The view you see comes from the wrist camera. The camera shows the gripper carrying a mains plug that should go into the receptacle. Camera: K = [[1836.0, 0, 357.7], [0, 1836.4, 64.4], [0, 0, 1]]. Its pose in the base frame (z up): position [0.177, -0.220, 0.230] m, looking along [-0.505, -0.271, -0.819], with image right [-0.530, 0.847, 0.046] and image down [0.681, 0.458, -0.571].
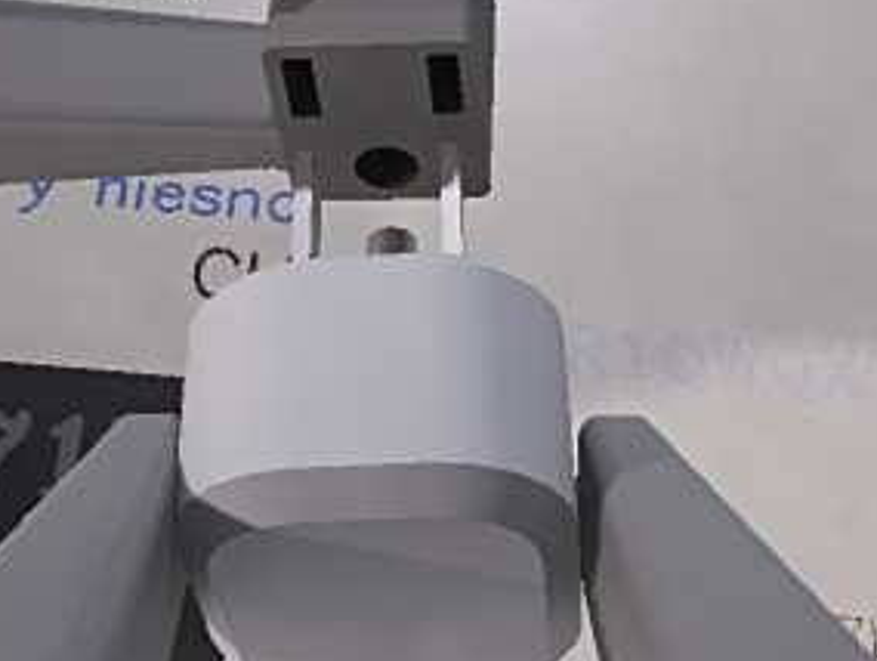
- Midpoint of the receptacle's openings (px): (379, 125)
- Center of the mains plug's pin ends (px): (385, 200)
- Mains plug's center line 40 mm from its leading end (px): (385, 619)
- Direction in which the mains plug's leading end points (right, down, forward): [0.01, -0.75, 0.66]
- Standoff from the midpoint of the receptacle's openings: 3.2 mm
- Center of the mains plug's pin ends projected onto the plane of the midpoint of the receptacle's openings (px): (387, 173)
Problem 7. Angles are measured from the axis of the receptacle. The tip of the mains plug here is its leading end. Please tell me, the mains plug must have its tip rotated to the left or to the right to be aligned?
To the right.
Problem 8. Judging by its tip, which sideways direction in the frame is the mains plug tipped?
Left
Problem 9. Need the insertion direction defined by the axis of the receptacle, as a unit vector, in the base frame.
[-0.88, -0.45, -0.14]
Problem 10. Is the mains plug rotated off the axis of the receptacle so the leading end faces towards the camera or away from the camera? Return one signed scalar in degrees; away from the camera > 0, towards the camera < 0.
-2
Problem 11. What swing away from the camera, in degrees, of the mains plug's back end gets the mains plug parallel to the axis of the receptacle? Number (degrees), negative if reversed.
-2
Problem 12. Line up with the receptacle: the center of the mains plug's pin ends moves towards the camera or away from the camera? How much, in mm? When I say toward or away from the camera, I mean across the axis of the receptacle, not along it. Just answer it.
Towards, 6.6 mm
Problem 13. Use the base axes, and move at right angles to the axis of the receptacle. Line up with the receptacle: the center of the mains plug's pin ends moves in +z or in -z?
+z
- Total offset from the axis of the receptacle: 6.7 mm
